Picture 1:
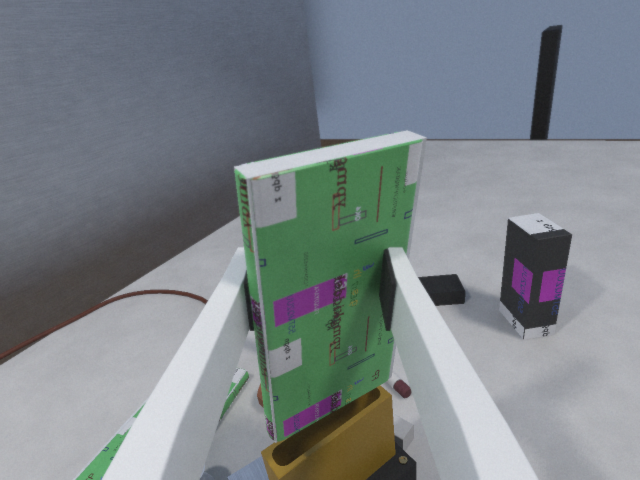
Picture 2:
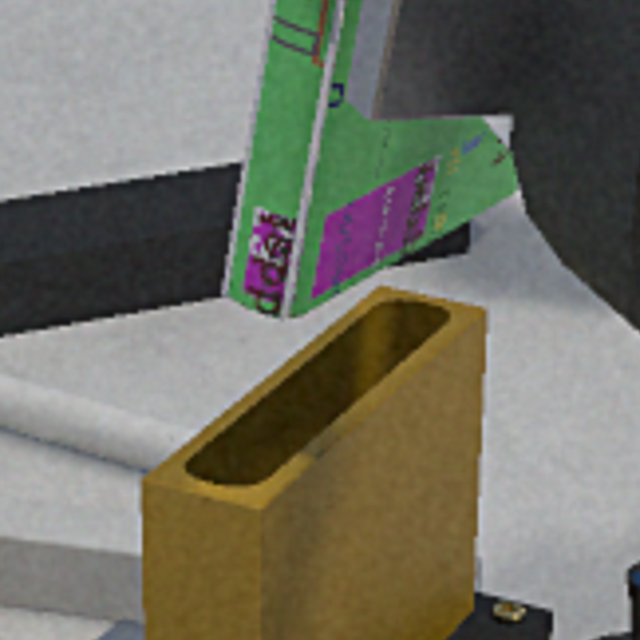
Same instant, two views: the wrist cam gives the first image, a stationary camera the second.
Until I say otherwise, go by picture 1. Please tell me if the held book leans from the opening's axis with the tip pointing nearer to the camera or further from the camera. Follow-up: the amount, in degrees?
further, 6 deg
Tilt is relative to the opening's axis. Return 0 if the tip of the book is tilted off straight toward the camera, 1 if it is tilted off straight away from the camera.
1
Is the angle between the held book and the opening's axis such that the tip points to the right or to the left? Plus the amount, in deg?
left, 6 deg
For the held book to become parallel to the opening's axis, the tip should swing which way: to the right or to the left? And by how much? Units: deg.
right, 6 deg
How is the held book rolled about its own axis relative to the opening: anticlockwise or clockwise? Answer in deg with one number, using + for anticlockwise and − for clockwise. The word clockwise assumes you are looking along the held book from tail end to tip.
-4
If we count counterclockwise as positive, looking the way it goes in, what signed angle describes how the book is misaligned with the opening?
-4°
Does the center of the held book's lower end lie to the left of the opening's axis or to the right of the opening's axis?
right
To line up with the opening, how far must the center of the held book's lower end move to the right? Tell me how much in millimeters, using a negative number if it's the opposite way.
-2.8
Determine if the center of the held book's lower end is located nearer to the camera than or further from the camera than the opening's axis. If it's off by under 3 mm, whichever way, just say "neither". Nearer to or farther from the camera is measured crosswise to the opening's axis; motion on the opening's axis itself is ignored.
nearer
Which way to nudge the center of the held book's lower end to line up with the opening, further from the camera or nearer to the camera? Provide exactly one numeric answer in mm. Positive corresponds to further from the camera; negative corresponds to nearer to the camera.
8.5
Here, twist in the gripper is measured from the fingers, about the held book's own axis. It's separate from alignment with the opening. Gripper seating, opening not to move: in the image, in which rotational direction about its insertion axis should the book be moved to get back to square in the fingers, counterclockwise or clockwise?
Clockwise
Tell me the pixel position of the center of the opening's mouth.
(329, 421)
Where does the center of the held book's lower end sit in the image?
(331, 400)
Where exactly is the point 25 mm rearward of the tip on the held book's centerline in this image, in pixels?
(332, 365)
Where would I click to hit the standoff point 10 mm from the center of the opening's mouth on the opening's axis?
(327, 408)
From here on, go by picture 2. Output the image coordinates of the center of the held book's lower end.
(378, 238)
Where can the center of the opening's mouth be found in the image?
(324, 387)
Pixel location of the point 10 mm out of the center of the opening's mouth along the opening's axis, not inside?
(325, 322)
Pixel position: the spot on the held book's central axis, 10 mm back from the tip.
(391, 170)
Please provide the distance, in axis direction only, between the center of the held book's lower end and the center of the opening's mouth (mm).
24.8 mm
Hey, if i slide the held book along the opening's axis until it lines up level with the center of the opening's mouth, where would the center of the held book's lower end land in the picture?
(373, 404)
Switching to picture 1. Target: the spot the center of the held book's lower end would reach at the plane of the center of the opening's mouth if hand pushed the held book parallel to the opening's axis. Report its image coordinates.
(336, 434)
